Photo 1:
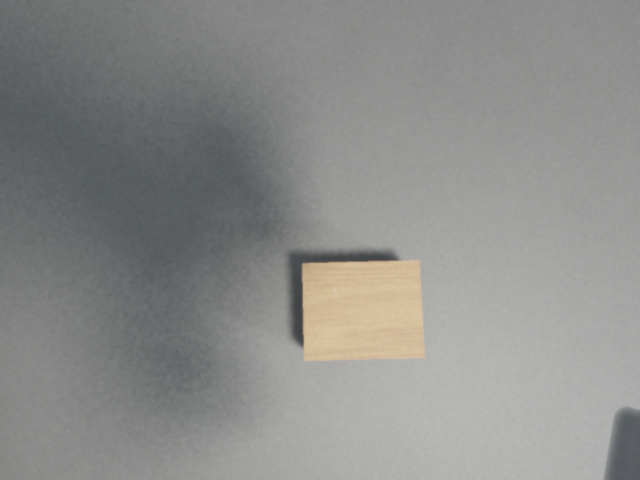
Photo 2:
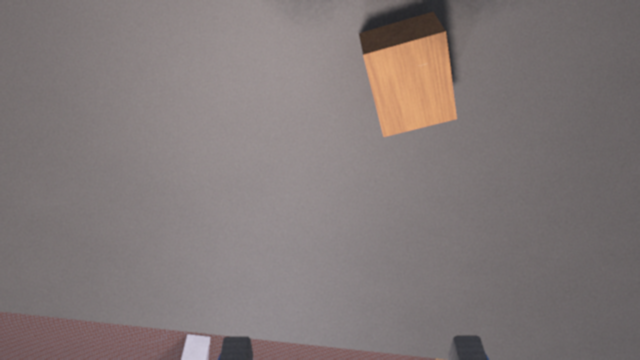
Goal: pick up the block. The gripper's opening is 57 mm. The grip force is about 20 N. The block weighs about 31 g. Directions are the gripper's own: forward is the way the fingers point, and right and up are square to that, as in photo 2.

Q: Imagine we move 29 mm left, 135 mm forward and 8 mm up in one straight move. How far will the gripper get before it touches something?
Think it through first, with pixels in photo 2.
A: Path of the gripper's tip: [351, 345] to [278, 96]
Height above the table: 159 mm to 24 mm
Nothing is in the way.
Answer: All the way

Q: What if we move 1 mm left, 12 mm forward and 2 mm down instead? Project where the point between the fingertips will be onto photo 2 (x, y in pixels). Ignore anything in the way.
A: [344, 315]
